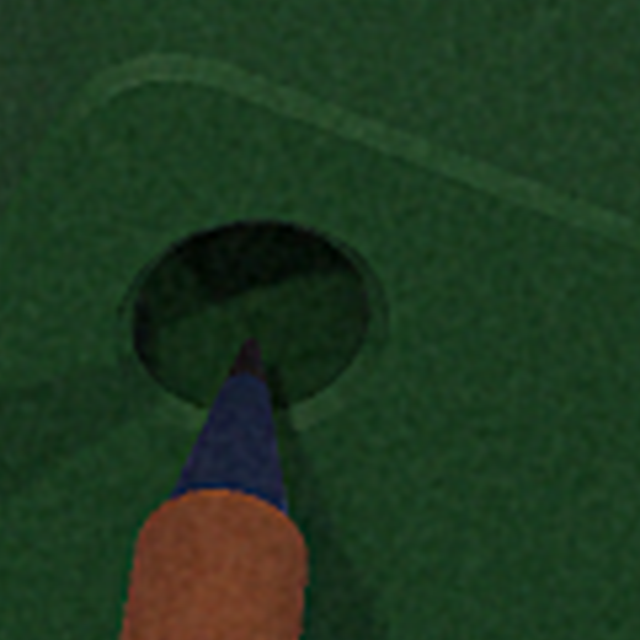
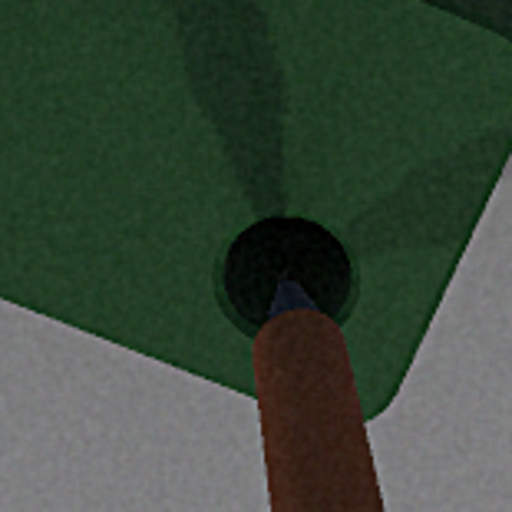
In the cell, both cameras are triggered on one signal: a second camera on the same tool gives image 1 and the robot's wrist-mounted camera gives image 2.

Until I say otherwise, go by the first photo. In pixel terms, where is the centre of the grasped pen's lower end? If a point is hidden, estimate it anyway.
[251, 343]
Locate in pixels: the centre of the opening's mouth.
[251, 332]
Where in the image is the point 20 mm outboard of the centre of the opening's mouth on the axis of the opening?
[277, 547]
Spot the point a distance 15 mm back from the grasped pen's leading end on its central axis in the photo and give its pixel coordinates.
[229, 499]
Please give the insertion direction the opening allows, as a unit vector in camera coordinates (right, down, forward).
[0.01, -0.67, 0.74]
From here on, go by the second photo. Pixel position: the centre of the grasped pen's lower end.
[285, 274]
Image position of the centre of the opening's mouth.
[286, 279]
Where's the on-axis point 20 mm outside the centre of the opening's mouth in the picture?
[269, 358]
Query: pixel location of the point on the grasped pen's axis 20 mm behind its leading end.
[299, 352]
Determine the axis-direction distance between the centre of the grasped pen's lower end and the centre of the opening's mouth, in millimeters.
0.2 mm
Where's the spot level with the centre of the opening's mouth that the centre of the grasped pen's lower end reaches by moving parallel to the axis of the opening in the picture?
[286, 273]
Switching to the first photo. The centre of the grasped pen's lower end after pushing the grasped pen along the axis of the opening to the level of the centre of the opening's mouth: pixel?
[251, 341]
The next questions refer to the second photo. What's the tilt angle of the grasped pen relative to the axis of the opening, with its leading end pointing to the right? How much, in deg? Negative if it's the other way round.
-9
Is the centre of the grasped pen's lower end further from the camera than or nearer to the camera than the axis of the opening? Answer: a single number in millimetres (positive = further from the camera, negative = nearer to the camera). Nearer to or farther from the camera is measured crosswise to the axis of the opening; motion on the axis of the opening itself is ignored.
-0.7
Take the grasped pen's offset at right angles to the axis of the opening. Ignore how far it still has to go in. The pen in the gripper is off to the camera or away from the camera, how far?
To the camera, 0.7 mm.
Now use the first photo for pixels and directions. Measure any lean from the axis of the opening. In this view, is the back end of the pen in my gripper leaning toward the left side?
Yes
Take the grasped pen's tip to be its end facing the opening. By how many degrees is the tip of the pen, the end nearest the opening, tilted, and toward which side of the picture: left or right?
9° to the right
